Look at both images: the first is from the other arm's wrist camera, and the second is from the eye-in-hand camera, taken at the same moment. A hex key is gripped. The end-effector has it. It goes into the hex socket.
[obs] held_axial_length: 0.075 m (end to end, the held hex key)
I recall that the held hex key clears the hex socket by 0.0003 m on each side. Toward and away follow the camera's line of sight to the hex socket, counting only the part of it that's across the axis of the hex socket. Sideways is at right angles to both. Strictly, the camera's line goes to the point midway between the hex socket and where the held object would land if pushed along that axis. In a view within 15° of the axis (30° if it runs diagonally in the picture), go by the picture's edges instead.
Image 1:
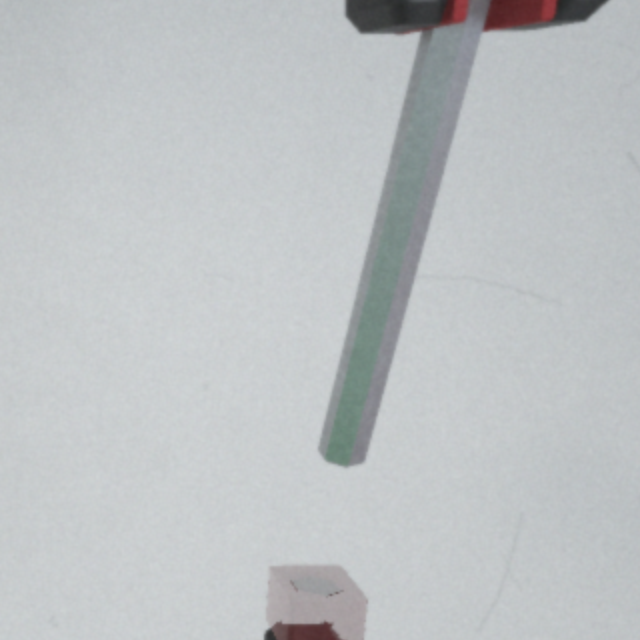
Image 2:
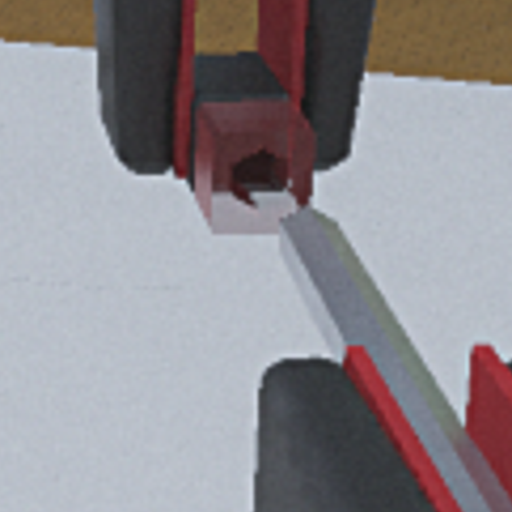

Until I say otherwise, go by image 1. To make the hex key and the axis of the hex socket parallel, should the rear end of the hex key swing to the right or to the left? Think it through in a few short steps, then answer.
Tip at (340, 458)
30 mm back along its center line: (403, 215)
If it were straight, that would be at (363, 209)
The difference has a component of 39.7 px to the right
At about 9.62 px/mm, that's 39.7 / 9.62 = 4.1 mm
Its rear end leans asin(4.1 / 30) = 8° that way, so its tip points to the left
=> left

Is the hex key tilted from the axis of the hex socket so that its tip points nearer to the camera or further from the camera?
further

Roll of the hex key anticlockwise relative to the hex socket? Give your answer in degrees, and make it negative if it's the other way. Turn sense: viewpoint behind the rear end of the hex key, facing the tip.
0

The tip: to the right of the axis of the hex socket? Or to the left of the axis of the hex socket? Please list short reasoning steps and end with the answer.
Tip at (340, 458), hex socket at (316, 582)
Gap along the axis ≈ 18.1 mm
Pushed straight in, it lands at (327, 592)
Its miss has a component of 11.5 px to the right
Scale that way ≈ 8.21 px/mm
Offset = 11.5 / 8.21 = 1.4 mm
=> right

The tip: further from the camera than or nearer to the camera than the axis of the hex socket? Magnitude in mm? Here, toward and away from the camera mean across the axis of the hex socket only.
2.5 mm nearer

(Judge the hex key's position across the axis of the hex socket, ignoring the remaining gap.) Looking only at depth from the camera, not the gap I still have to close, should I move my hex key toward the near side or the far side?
Toward the far side.
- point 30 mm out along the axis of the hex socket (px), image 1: (337, 358)
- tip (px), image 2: (306, 234)
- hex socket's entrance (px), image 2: (262, 182)
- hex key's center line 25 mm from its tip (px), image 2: (359, 329)
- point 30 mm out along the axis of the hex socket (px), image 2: (346, 326)
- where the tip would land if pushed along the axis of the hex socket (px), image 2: (259, 155)
